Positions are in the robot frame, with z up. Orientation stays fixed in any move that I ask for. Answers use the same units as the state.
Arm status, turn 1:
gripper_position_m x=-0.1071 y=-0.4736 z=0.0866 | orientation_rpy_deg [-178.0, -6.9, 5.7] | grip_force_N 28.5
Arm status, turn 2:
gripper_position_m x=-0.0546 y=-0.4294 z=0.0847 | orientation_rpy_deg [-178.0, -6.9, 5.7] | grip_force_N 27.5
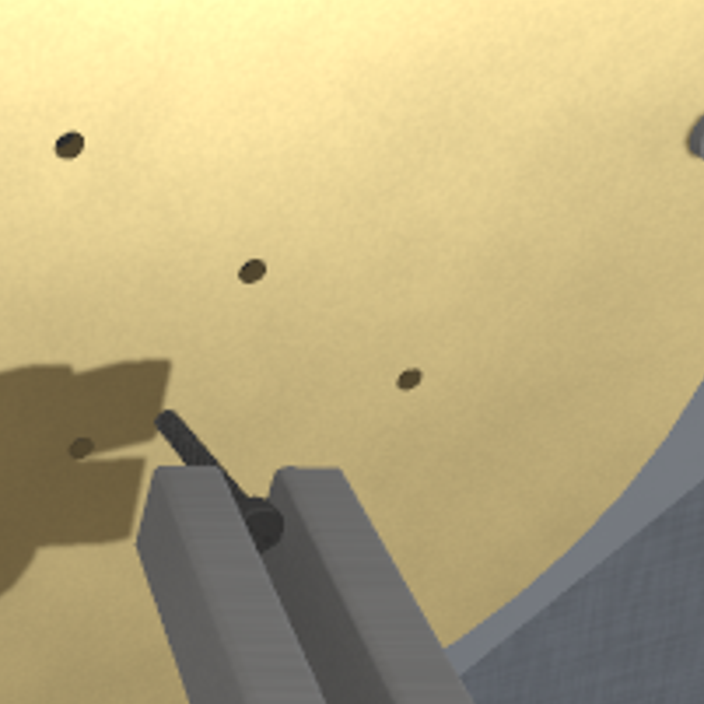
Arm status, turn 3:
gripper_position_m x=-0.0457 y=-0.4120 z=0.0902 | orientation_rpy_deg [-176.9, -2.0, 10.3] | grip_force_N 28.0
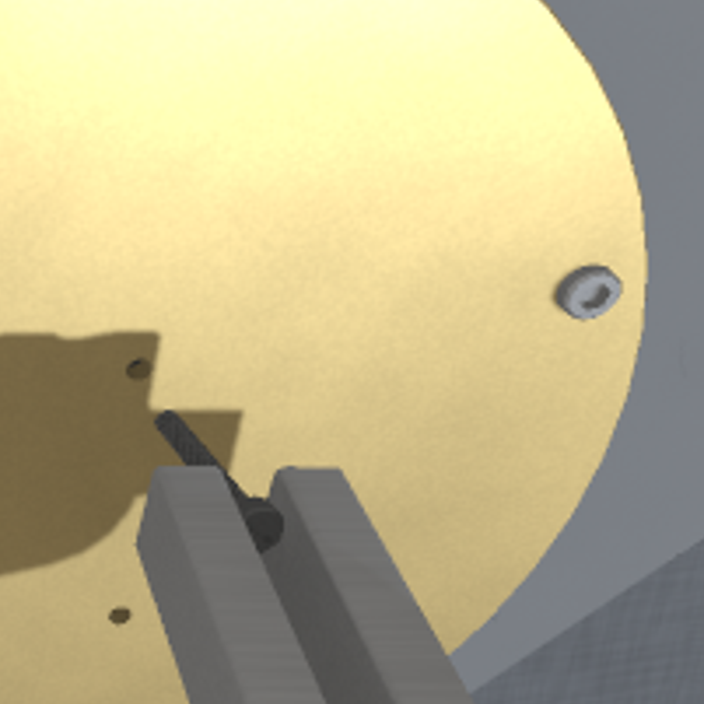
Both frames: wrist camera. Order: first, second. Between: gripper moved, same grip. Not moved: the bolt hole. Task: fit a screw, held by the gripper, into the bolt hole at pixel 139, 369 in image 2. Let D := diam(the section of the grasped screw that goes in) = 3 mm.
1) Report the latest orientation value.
[-176.9, -2.0, 10.3]
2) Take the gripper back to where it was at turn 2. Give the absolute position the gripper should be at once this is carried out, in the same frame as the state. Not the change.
x=-0.0546 y=-0.4294 z=0.0847
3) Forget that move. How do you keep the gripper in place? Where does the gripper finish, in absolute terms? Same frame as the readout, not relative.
x=-0.0457 y=-0.4120 z=0.0902
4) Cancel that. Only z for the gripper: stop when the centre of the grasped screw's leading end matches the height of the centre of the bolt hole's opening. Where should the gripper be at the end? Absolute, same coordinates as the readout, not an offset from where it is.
x=-0.0457 y=-0.4120 z=0.0802
